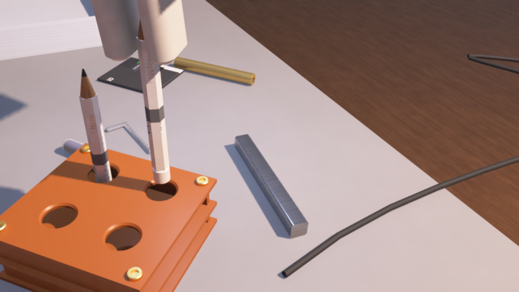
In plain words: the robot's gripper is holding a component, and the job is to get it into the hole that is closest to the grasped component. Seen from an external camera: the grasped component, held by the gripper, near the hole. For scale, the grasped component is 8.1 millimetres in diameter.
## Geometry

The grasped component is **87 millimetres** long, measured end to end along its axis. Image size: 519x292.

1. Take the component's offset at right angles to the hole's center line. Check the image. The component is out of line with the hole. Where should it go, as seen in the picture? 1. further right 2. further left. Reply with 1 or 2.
2
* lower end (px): (162, 180)
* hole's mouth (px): (160, 189)
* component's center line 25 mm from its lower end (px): (157, 138)
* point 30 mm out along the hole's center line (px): (156, 140)
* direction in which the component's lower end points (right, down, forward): [-0.03, 0.81, 0.58]
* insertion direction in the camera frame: [-0.05, 0.81, 0.58]
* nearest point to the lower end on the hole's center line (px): (160, 180)
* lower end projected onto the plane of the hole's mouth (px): (163, 189)
